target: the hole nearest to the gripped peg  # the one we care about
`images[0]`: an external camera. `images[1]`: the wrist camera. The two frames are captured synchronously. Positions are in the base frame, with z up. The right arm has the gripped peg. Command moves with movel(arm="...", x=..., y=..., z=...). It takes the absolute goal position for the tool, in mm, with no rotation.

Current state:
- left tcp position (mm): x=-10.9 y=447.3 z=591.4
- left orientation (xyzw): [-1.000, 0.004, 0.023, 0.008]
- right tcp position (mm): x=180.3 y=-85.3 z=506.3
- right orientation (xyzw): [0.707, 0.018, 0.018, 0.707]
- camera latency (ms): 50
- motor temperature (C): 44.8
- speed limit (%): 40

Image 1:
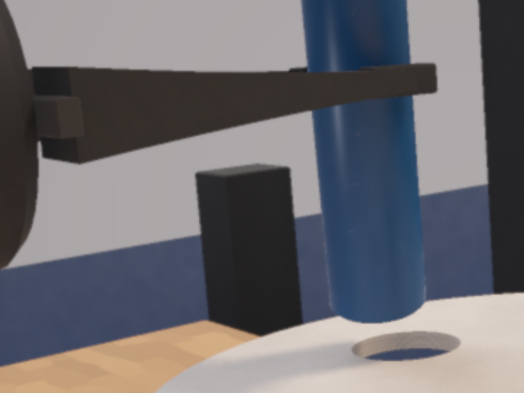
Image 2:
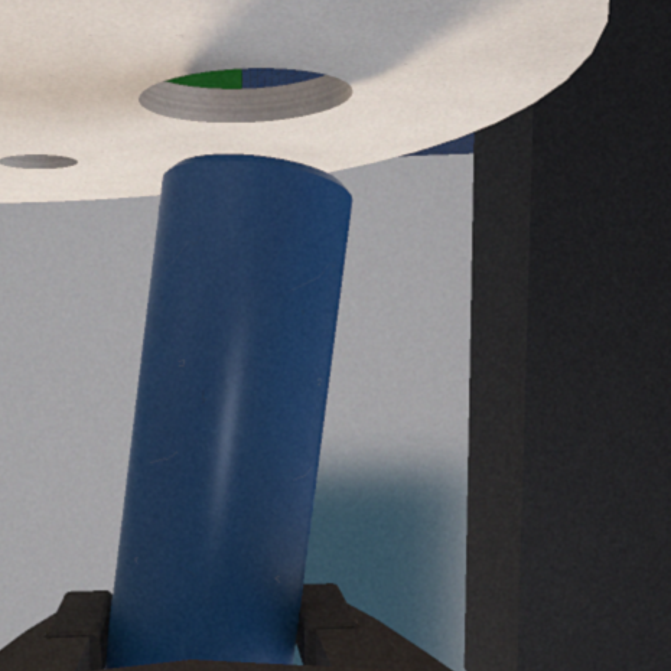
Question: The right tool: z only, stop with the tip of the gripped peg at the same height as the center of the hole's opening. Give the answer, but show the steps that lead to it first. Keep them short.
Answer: Now at x=180.3 y=-85.3 z=506.3
Move by x=0.0 y=0.0 z=-15.4
x: 180.3 + 0.0 = 180.3
y: -85.3 + 0.0 = -85.3
z: 506.3 - 15.4 = 490.9
So: movel(arm="right", x=180.3, y=-85.3, z=490.9)

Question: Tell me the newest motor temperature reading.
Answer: 44.8 C
